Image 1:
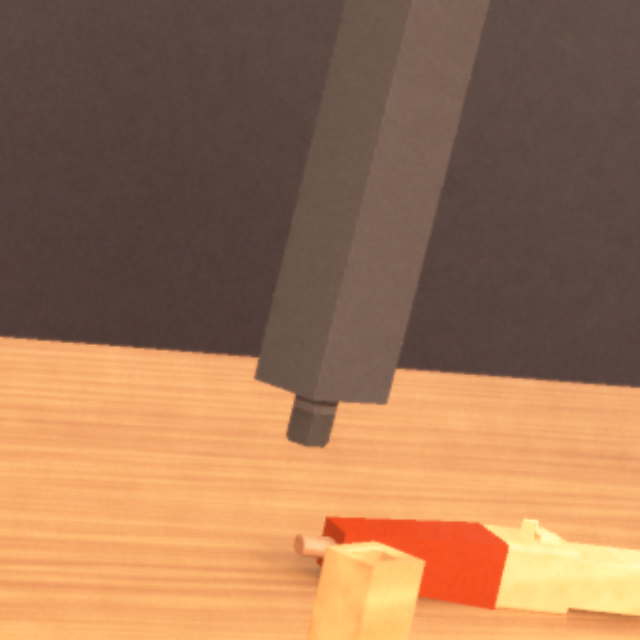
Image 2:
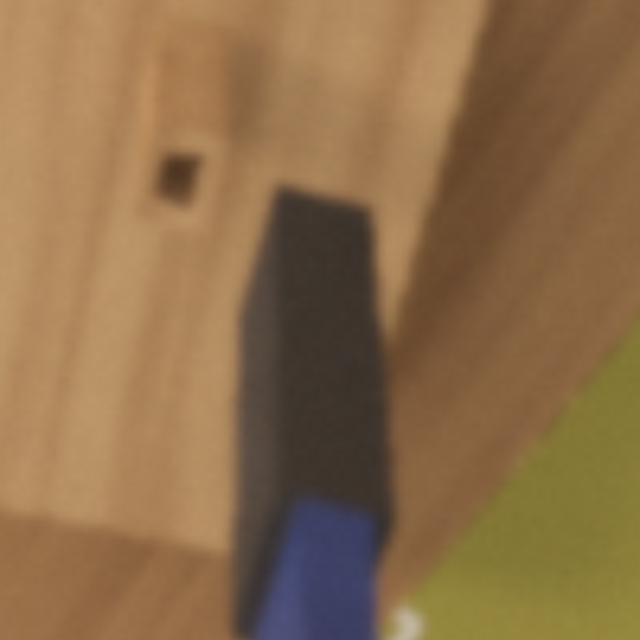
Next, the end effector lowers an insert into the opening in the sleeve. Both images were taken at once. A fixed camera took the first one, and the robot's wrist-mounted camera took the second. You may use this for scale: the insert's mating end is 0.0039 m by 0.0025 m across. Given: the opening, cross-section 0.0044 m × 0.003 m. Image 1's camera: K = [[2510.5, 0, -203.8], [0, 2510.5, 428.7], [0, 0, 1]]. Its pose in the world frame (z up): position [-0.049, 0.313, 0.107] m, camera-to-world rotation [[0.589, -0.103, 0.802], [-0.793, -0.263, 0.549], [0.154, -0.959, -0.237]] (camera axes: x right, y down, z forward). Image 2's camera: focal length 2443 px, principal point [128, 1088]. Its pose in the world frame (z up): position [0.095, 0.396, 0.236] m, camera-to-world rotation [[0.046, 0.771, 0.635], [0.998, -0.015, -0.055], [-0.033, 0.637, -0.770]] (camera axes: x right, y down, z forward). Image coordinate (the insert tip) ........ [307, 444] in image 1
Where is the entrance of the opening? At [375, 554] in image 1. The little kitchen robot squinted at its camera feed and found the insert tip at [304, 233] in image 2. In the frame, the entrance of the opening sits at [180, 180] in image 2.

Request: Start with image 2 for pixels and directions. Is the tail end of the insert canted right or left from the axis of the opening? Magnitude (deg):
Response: Left, 1 degree
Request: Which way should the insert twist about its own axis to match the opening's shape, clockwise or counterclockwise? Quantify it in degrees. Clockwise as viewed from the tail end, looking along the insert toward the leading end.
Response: Counterclockwise, 2 degrees
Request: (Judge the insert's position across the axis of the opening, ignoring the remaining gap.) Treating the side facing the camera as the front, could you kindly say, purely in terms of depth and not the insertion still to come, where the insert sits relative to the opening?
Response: Behind it
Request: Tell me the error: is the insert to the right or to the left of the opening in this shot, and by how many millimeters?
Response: To the right, 9 millimeters
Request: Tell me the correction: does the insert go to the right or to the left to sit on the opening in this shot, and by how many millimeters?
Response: To the left, 9 millimeters
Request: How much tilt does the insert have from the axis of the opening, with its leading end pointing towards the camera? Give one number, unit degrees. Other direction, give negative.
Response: 3
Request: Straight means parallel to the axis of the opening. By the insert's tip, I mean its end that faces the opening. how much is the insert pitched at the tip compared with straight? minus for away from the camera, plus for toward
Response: +3°
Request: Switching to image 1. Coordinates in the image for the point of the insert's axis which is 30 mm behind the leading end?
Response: [388, 117]
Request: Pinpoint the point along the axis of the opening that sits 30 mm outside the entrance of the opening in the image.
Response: [448, 222]
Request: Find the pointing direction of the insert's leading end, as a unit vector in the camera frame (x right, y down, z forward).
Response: [-0.20, 0.96, 0.20]
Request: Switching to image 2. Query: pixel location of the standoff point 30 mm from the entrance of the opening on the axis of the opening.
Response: [172, 340]
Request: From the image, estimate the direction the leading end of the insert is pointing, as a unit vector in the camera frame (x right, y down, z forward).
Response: [0.04, -0.68, 0.73]
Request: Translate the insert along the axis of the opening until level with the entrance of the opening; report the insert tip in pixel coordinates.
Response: [301, 196]
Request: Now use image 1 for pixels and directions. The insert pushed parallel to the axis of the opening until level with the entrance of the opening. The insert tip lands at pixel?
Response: [290, 522]
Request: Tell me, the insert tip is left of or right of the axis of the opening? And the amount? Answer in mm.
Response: Left, 8 mm
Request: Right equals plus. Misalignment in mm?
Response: -8 mm
